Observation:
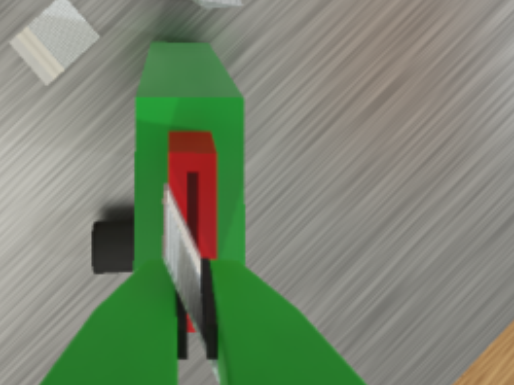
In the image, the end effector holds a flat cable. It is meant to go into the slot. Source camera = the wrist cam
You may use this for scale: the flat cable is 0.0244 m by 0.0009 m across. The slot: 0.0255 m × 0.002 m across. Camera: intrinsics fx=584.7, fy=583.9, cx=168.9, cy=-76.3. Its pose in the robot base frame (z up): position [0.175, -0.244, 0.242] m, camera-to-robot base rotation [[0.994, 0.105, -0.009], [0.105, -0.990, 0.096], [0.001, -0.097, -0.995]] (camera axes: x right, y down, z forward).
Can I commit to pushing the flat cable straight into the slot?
No. Roll the flat cable 25° clockwise, as seen from its rear end. Then guide it straight in.

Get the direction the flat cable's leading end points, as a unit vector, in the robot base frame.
[0.00, 0.00, -1.00]

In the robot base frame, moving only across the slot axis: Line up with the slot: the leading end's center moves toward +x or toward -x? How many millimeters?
0.1 mm +x

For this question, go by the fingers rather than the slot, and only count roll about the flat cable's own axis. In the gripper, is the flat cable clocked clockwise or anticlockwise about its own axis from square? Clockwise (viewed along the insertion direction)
Anticlockwise

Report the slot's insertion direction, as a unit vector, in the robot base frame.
[0.00, 0.00, -1.00]

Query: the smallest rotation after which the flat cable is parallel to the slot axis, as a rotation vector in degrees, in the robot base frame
[0, 0, 0]

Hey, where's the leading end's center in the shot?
x=192, y=244

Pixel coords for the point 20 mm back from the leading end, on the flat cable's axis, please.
x=198, y=301

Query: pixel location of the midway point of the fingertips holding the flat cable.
x=192, y=270

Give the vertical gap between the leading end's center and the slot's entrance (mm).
1.8

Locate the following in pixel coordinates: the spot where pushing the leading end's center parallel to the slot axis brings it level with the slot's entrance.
x=192, y=239

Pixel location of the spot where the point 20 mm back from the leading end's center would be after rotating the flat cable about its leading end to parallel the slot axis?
x=198, y=301

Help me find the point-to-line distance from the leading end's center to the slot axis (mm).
0.3
